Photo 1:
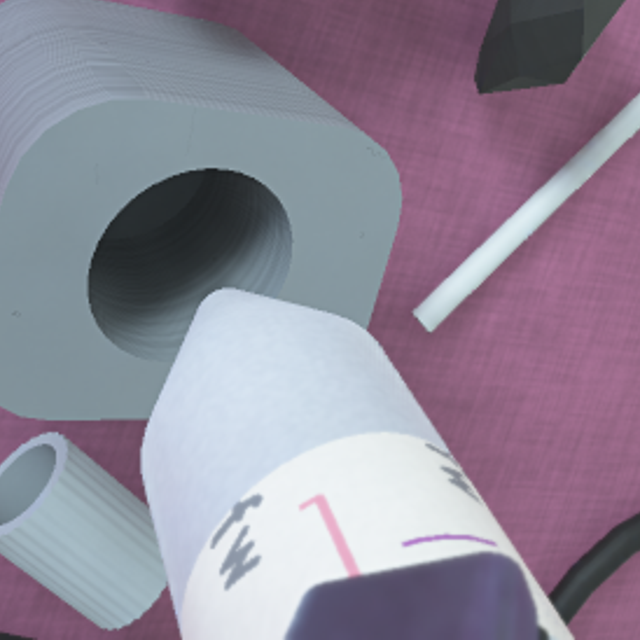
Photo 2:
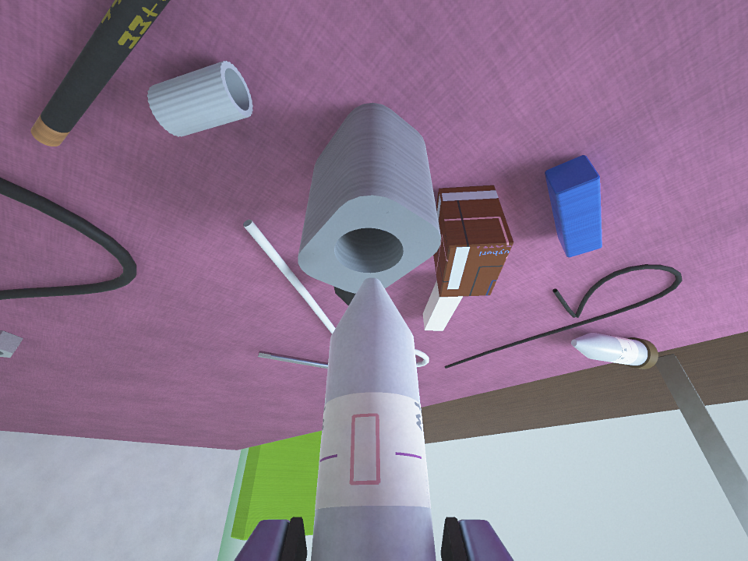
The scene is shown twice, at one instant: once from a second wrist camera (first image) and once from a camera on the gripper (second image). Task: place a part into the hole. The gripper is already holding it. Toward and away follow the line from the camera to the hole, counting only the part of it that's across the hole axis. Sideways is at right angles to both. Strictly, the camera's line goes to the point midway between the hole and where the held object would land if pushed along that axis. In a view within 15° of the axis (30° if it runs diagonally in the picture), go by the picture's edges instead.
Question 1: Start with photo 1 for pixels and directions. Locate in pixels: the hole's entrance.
(195,265)
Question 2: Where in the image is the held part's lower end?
(223,313)
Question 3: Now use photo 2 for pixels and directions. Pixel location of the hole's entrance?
(368,252)
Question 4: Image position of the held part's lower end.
(371,283)
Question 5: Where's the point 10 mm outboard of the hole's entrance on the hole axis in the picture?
(368,278)
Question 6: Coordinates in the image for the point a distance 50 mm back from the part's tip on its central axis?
(373,491)
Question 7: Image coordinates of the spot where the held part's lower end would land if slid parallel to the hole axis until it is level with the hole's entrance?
(371,251)
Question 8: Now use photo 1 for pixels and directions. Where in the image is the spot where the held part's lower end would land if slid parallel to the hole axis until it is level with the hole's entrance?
(189,260)
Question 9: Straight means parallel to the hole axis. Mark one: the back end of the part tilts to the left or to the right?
left
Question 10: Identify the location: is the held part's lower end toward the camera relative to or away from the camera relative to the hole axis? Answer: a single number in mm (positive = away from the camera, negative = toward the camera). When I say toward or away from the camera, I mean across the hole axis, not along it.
-1
